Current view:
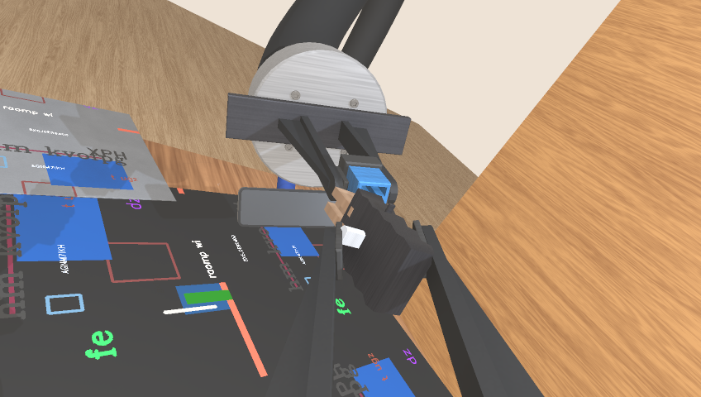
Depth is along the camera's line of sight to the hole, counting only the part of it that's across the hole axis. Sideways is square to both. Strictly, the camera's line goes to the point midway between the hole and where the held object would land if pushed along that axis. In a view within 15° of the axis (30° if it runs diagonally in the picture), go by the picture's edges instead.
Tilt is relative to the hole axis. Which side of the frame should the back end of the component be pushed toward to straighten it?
Left

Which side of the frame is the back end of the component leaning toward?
Right

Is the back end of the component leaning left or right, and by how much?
Right, 6.3°

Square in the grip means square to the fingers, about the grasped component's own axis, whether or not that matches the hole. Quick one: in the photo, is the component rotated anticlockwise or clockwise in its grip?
It's rotated clockwise in its grip.

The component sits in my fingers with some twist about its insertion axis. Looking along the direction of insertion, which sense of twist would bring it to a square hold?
Counterclockwise

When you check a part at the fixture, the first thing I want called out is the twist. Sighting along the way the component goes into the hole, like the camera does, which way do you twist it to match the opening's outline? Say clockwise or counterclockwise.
counterclockwise

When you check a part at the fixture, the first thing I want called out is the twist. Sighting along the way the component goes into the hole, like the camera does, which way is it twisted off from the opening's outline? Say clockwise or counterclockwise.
clockwise

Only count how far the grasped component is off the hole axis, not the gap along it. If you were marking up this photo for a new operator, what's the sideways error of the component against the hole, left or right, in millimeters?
Left, 10.2 mm

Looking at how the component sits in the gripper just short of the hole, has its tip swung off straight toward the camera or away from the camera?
Its tip has swung 3.2° toward the camera.

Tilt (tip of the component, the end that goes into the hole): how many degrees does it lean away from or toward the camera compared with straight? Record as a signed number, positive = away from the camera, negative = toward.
-3.2°

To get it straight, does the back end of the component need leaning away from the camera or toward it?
Toward the camera

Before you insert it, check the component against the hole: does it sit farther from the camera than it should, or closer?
Closer

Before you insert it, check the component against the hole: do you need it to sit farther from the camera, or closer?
Farther

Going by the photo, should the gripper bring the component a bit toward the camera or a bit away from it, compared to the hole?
A bit away from the camera, 7.7 mm.
